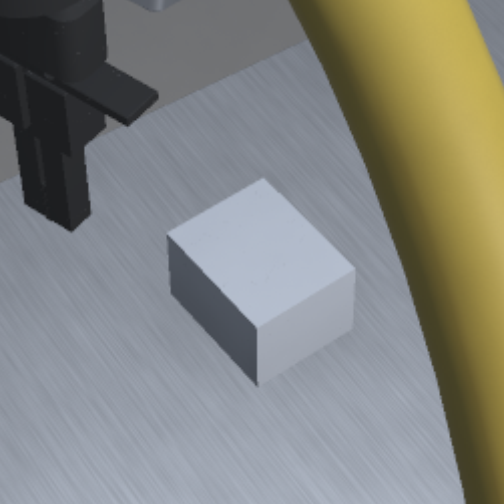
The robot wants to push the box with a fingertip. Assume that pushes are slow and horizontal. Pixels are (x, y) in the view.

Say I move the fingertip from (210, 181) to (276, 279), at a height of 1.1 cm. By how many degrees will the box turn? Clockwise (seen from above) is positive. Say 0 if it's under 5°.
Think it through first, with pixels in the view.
In the view, it goes mostly down.
The center of mass is at (260, 281). Projected to the push's height, it's at (260, 297).
The push's line passes right of the center of mass.
Pushing down, right of the center of mass, turns it clockwise.
Answer: 28
